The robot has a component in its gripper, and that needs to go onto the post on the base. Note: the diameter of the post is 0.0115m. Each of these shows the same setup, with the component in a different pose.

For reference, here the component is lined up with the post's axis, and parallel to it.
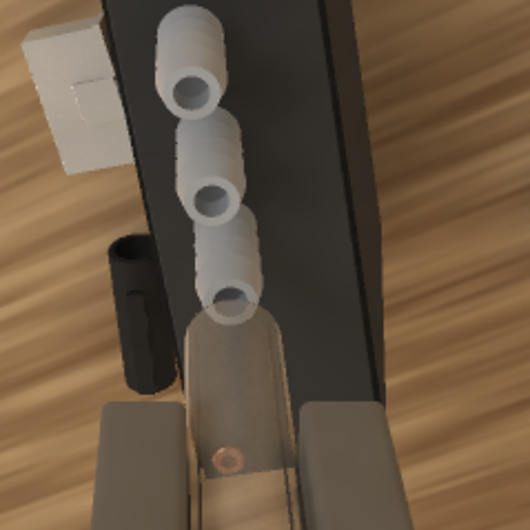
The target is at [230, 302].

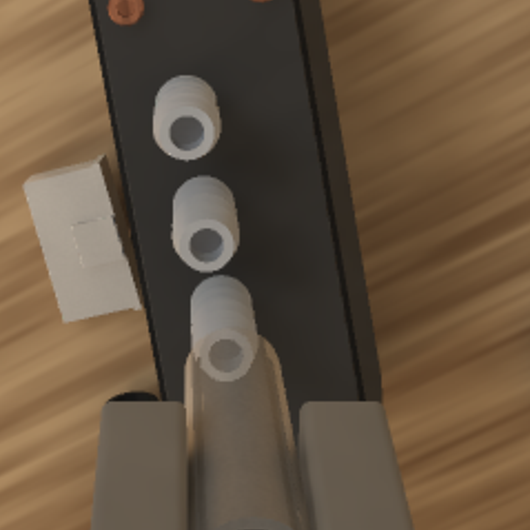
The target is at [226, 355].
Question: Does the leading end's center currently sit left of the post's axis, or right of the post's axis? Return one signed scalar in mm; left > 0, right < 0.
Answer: -0.8
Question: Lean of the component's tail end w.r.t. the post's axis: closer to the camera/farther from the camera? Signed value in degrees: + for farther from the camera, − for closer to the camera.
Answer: 3.0
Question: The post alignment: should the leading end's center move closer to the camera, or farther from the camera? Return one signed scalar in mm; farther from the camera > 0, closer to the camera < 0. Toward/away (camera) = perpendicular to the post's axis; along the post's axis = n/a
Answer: 1.7
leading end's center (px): [232, 371]
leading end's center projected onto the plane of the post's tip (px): [229, 345]

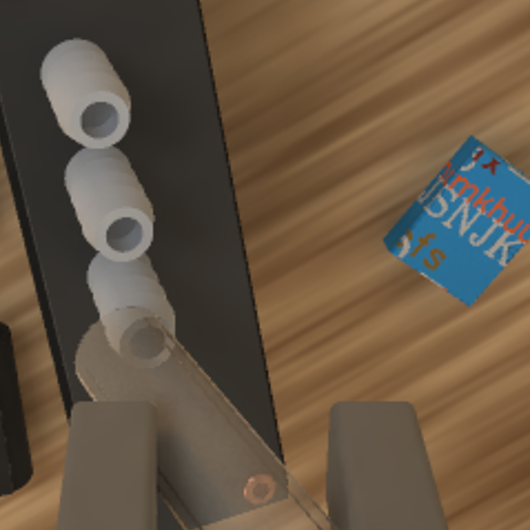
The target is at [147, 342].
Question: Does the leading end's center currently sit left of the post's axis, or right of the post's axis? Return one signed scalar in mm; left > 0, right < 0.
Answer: 4.5
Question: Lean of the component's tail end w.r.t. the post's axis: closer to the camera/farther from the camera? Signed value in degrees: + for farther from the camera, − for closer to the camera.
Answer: 11.3
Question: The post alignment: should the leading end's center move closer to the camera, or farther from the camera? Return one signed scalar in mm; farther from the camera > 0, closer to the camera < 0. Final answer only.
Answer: 2.5
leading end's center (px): [118, 348]
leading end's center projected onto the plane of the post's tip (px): [116, 340]

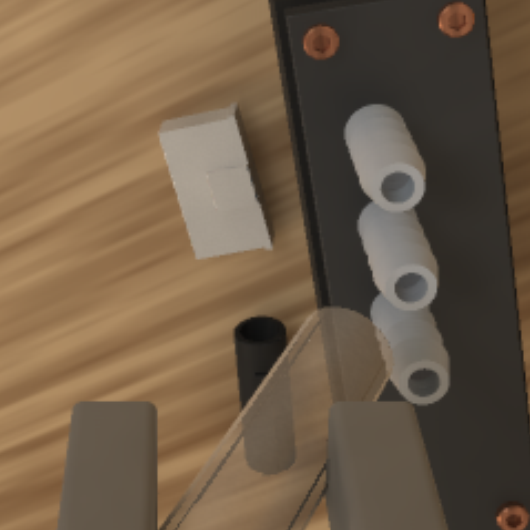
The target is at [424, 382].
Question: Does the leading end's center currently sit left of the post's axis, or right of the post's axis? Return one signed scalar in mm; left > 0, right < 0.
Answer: 10.6
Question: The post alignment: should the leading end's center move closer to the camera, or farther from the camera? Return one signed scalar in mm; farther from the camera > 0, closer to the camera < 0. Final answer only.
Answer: 25.1
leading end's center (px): [346, 348]
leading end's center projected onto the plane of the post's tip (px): [329, 277]
